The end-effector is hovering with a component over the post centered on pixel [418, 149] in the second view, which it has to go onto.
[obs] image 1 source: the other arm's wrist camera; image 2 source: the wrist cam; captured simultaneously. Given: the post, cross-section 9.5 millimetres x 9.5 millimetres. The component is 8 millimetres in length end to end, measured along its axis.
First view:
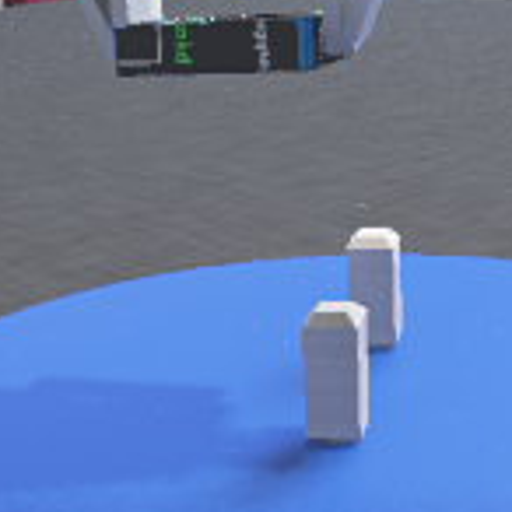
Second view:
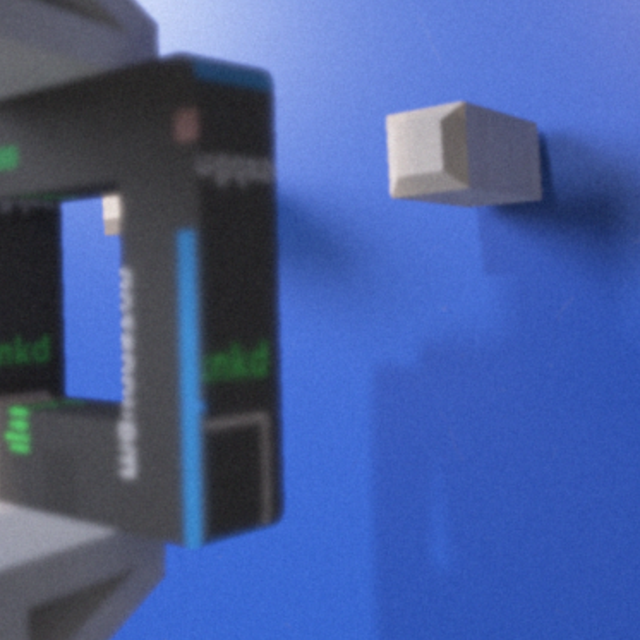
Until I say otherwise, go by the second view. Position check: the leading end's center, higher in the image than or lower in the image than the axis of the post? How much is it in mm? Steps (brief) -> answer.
Leading end at [128, 298], post at [418, 149]
Gap along the axis ≈ 40.6 mm
Pushed straight on, it lands at [377, 293]
Its miss has a component of 146.8 px down in the image
Scale that way ≈ 8.99 px/mm
Offset = 146.8 / 8.99 = 16.3 mm
=> 16.3 mm lower

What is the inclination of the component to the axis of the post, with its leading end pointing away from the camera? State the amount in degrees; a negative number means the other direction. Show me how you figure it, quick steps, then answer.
Leading end at [128, 298]
10 mm back along its center line: [29, 302]
If it were straight, that would be at [35, 300]
The difference has a component of 6.7 px away from the camera
At about 8.82 px/mm, that's 6.7 / 8.82 = 0.8 mm
Its back end leans asin(0.8 / 10) = 5° that way, so its leading end points toward the camera
=> -5

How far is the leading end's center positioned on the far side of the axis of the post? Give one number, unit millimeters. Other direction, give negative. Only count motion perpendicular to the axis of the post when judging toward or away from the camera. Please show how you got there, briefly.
The second view: leading end at [128, 298], post at [418, 149]
The first view: leading end at [238, 66], post at [333, 307]
Let g be the gap along the axis, d the offset away from the second view's camera, and s the offset downward in the second view
s ≈ 16.3 mm
In the second view it looks 19.9 mm out along the axis: 0.48 g + 0.87 d - 0.13 s = 19.9
In the first view it looks 41.2 mm out along the axis: 0.95 g + 0.3 d + 0.11 s = 41.2
Solving: g = 40.6 mm, d = 2.9 mm
=> 2.9

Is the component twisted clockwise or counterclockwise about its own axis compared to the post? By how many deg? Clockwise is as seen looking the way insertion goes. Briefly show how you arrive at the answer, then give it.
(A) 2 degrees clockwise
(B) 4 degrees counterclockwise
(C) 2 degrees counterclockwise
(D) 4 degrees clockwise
Across its leading end, its midline runs from [123, 99] to [132, 497]
Matched to the post, that would run from [118, 101] to [138, 498]
So it's rolled about 2° clockwise
=> A
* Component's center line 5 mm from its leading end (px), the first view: [237, 36]
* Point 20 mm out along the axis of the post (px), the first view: [328, 192]
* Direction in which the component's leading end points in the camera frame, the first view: [0.06, 1.00, 0.07]
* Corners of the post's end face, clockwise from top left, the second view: [394, 128], [439, 120], [442, 170], [397, 177]
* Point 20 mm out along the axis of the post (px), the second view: [317, 128]
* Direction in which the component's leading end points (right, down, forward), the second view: [0.72, -0.02, 0.70]
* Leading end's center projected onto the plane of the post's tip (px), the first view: [252, 294]

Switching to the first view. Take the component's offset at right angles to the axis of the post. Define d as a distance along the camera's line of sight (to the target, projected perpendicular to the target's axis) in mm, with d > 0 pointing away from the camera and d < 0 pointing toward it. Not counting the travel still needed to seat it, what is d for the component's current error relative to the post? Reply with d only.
9.2

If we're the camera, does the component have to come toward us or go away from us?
toward us

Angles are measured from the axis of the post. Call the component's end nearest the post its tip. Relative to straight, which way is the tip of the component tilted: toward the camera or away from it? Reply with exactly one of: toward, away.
toward

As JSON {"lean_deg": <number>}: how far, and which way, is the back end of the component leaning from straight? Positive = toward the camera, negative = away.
{"lean_deg": -4}

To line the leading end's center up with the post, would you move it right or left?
Right
